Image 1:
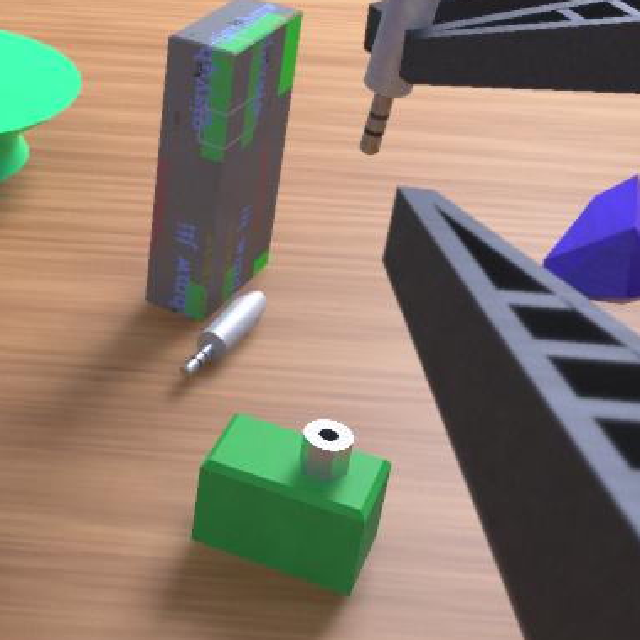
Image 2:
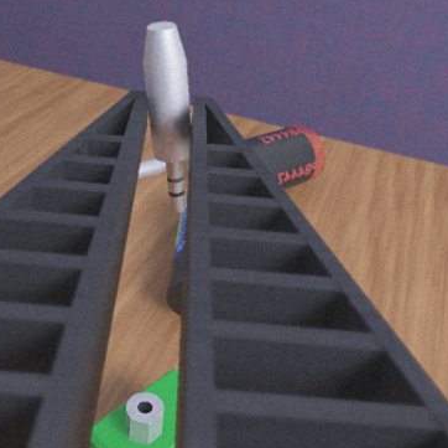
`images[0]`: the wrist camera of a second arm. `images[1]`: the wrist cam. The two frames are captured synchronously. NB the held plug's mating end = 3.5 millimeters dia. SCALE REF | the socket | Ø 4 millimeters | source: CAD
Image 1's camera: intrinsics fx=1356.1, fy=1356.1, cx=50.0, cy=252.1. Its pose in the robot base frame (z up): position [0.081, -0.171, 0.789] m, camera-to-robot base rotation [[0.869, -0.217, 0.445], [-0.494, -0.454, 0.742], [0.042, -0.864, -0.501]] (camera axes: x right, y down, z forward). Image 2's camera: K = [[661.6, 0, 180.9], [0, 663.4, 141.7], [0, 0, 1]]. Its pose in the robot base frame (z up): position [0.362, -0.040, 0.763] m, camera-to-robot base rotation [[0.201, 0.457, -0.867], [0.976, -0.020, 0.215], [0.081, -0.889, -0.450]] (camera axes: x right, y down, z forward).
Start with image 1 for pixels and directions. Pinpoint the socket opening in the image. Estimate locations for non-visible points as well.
[328, 435]

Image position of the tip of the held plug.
[368, 151]

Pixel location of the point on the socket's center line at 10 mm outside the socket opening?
[336, 394]

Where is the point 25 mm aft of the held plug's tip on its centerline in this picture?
[404, 28]

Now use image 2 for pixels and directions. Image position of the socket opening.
[145, 407]

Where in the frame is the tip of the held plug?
[178, 209]

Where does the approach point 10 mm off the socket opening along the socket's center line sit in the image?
[147, 379]

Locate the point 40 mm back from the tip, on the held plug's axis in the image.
[161, 32]

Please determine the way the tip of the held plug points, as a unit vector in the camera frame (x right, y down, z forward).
[0.07, 0.89, 0.46]

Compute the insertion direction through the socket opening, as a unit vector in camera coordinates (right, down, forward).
[-0.08, 0.89, 0.45]

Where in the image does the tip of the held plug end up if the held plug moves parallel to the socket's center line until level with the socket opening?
[159, 408]

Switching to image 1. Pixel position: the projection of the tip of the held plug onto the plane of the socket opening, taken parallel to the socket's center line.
[320, 423]

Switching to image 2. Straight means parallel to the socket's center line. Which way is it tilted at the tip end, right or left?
right

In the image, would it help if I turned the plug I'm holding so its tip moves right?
No

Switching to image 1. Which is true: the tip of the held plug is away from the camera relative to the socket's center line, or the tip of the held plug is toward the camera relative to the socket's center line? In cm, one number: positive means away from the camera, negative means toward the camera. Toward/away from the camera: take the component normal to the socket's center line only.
0.3

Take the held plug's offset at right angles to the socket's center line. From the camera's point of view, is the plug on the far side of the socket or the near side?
The far side
